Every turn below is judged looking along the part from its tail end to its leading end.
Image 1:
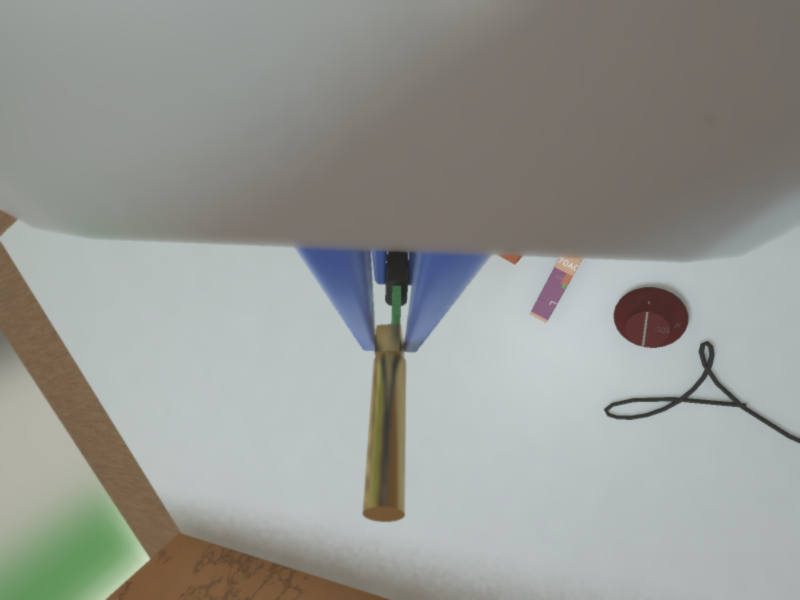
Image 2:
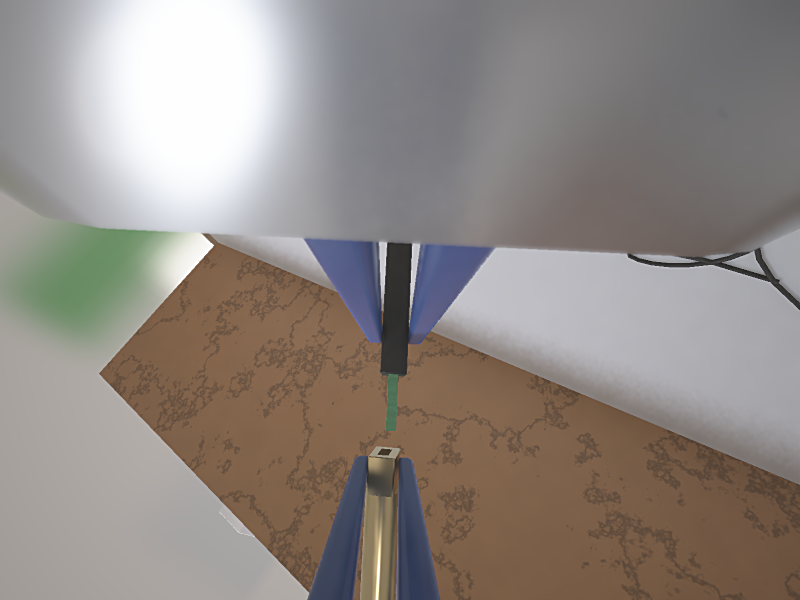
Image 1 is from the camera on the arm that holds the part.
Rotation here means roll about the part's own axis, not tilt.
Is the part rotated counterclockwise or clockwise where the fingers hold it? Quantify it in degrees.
counterclockwise, 9°
